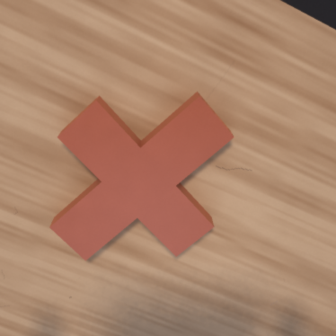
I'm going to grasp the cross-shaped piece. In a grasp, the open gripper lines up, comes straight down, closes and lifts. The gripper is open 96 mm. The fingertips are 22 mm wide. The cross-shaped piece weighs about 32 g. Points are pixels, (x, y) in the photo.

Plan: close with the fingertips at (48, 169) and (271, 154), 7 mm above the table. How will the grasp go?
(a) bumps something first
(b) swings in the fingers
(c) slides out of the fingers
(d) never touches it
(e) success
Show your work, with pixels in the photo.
Way in: clear.
The fingers overlap it by 5 mm from their tips.
Width at the pads: 67 mm
Once gripped, the pads press on it about 15° from head-on.
Weight: about 32 g
Center of mass: (139, 179), 9 mm horizontally from the middle of where it's gripped
The pads can hold that.
Answer: e
